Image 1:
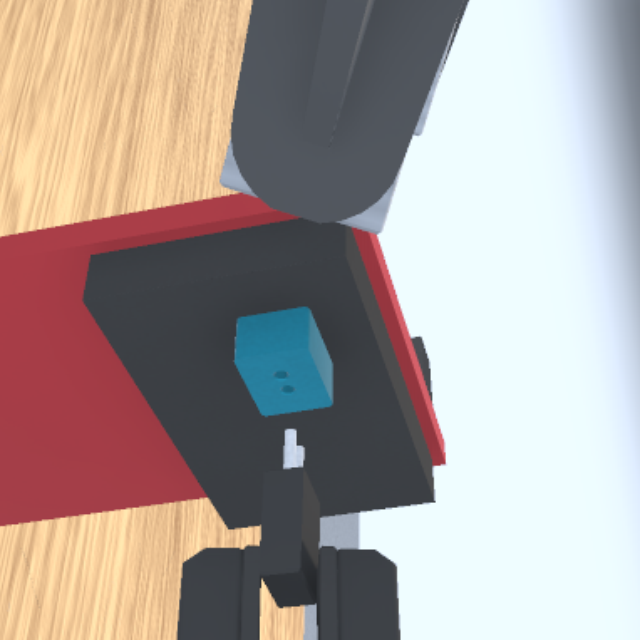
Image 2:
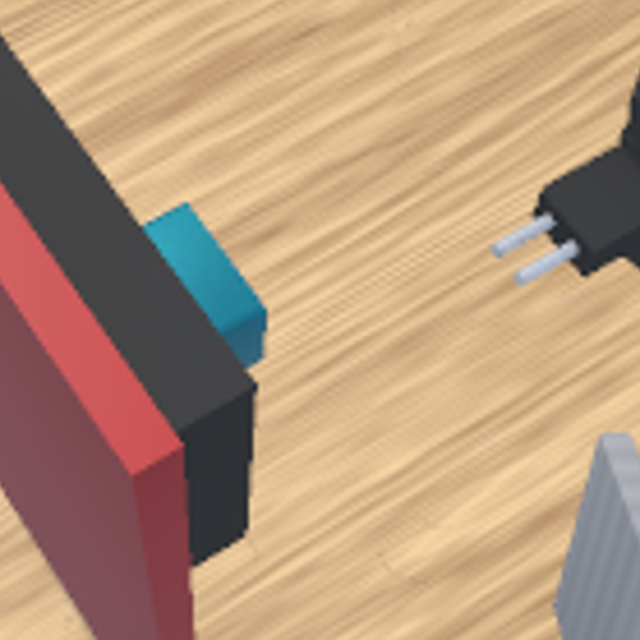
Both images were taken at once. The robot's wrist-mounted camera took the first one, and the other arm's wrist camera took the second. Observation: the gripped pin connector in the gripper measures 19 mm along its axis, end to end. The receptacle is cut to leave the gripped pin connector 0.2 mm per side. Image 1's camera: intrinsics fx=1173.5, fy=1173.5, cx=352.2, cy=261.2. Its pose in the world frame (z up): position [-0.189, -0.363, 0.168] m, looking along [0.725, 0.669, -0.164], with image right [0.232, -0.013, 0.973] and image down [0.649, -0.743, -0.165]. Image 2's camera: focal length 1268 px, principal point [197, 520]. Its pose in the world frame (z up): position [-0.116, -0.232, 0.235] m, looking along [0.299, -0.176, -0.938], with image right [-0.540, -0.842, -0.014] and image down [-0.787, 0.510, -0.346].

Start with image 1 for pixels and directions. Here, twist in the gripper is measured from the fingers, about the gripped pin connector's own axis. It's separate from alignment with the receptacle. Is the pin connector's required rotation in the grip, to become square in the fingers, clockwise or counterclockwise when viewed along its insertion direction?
Clockwise
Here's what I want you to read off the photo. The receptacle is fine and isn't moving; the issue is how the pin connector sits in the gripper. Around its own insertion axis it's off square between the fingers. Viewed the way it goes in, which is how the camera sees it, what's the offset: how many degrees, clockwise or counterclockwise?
15 degrees counterclockwise
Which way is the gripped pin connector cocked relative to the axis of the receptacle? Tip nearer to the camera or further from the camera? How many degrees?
0°
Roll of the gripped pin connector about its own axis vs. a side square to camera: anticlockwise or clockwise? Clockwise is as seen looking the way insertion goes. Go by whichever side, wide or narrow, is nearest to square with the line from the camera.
anticlockwise
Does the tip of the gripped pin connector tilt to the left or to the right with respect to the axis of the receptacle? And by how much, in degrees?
1° right
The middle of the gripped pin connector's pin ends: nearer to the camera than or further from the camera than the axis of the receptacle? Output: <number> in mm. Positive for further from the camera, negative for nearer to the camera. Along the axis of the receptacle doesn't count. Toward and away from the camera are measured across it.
-16.6
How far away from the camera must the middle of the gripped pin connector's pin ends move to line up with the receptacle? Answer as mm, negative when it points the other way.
16.6
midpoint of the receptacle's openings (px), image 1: [284, 383]
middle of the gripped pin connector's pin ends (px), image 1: [294, 440]
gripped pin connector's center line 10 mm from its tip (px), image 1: [291, 516]
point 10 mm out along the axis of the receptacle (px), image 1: [282, 444]
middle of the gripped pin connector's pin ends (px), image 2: [507, 265]
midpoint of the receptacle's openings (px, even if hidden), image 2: [224, 282]
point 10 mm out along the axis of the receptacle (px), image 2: [311, 233]
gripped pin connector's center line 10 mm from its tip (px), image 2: [595, 214]
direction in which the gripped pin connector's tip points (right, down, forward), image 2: [-0.85, 0.50, -0.18]
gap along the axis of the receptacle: 20.2 mm
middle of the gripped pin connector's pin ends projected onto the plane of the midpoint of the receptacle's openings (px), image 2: [322, 375]
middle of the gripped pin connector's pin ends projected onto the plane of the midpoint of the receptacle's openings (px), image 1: [297, 306]
